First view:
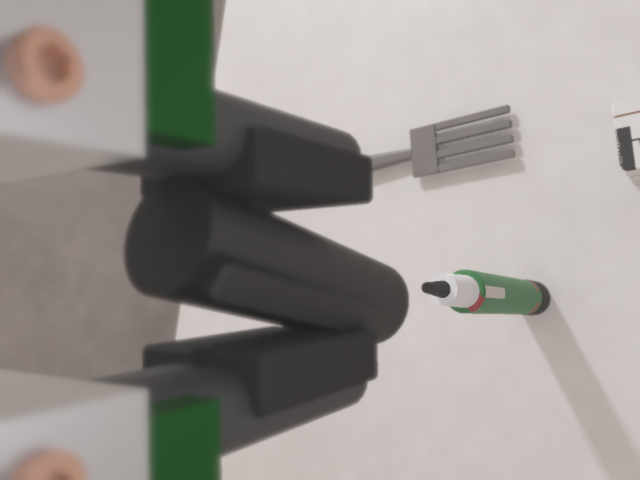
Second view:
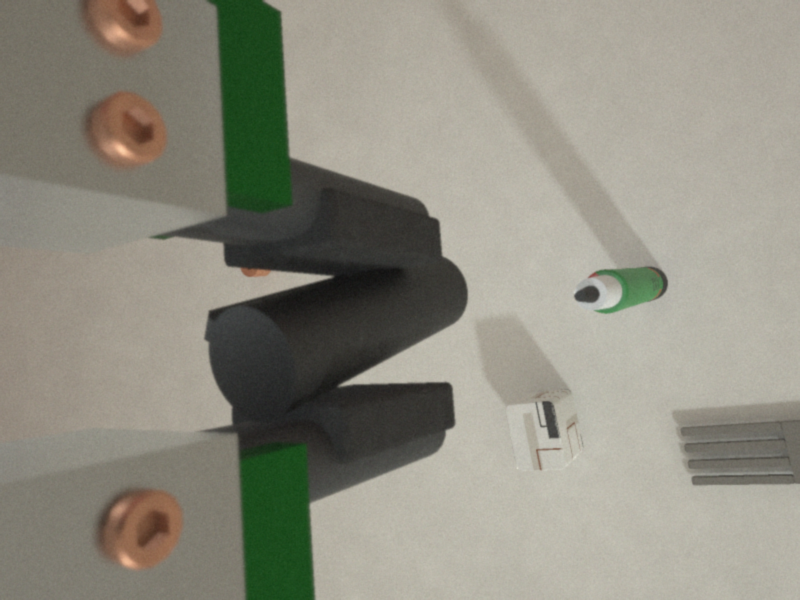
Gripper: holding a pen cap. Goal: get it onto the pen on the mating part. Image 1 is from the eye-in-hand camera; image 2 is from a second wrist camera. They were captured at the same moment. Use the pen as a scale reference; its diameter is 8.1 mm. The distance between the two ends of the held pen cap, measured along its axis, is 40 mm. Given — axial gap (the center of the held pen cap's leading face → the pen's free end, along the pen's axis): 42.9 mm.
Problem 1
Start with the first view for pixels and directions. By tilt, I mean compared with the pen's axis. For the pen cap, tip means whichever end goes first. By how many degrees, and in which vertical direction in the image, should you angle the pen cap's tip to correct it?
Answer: 8.3° up

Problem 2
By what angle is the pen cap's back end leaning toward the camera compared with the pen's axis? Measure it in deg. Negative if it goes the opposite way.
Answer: -1.0

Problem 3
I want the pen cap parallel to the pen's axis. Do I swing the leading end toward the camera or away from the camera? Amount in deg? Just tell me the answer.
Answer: 1.0° away

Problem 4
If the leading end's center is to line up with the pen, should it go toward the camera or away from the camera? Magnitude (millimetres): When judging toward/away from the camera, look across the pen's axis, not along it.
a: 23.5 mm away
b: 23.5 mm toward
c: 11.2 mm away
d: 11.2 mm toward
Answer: c

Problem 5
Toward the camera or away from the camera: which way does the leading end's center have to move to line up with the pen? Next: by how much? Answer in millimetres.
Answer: 11.2 mm away
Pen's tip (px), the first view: [426, 287]
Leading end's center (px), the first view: [372, 303]
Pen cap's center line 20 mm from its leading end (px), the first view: [292, 276]
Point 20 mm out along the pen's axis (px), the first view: [382, 283]
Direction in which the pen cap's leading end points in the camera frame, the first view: [0.56, 0.25, 0.79]
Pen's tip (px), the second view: [579, 296]
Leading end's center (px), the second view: [434, 291]
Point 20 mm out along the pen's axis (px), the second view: [549, 301]
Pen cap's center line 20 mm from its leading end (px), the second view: [363, 319]
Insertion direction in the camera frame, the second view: [0.54, -0.06, 0.84]
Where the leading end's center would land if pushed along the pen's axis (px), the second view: [528, 283]
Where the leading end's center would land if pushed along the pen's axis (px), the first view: [475, 307]
